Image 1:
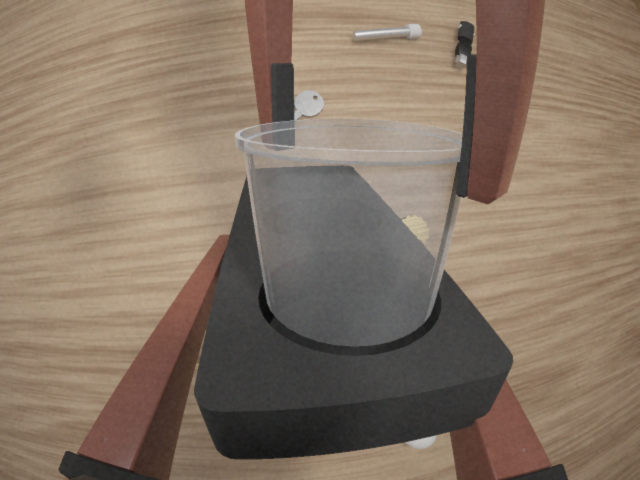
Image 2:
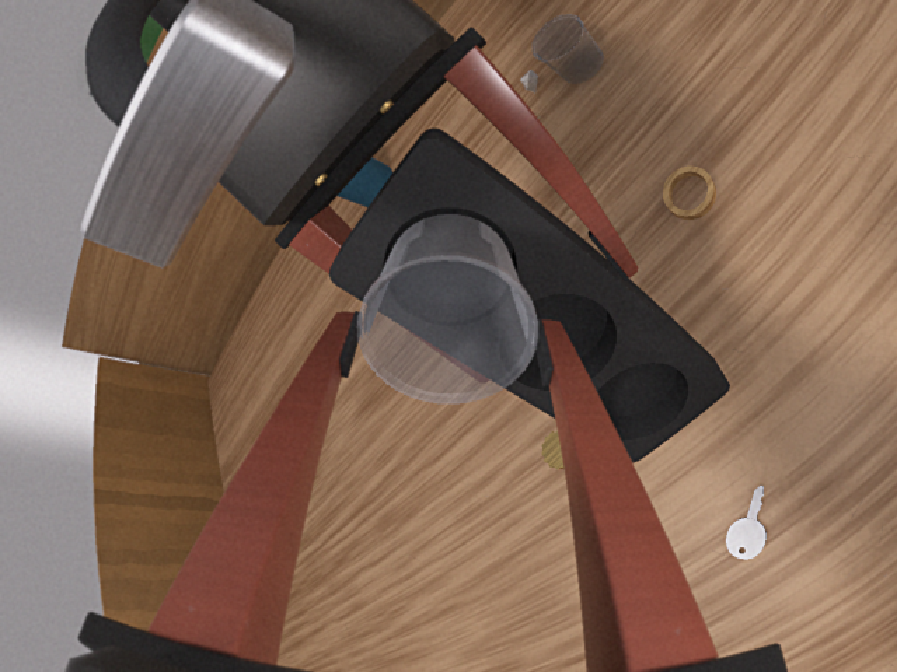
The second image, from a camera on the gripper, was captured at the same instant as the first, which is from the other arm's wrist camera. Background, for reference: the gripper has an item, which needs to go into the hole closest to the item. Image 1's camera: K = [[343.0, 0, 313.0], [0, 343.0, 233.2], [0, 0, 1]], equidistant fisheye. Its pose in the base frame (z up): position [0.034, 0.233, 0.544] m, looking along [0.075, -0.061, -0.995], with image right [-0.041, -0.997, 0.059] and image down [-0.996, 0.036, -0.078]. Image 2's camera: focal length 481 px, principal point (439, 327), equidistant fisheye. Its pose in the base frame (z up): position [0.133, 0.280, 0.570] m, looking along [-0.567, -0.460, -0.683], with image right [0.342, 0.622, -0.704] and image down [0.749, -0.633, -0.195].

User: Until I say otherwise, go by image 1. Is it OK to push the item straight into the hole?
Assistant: Yes. It's lined up and straight, so push it straight in.
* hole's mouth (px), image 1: (350, 291)
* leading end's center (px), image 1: (350, 288)
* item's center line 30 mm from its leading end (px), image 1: (355, 171)
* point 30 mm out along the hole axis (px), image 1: (355, 174)
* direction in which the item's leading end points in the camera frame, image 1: [0.01, 0.91, 0.41]
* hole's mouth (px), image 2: (450, 270)
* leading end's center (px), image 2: (450, 271)
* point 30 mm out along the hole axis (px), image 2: (448, 318)
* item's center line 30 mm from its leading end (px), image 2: (448, 319)
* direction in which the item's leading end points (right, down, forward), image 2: [0.04, -0.56, 0.83]
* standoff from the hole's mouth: 1 mm
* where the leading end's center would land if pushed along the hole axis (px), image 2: (450, 270)
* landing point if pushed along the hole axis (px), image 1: (350, 291)
